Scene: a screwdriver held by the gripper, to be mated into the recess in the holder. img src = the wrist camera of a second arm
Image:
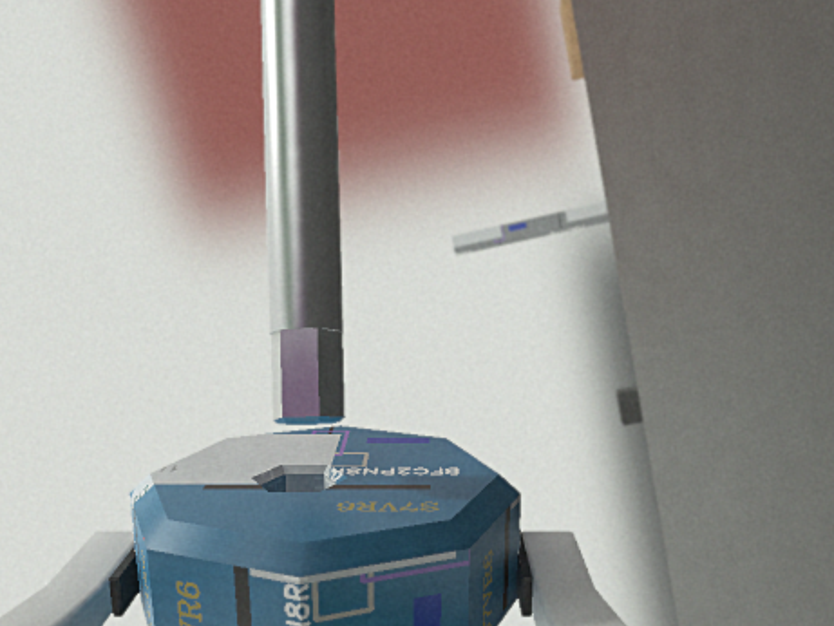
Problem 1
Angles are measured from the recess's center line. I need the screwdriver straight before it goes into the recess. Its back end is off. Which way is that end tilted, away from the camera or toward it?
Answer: Away from the camera.
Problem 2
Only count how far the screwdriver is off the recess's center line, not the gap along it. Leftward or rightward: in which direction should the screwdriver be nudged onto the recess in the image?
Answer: Leftward
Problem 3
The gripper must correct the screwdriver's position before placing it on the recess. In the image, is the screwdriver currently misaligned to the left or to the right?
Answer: To the right
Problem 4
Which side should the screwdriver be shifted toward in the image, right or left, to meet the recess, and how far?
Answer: Left, 1 mm
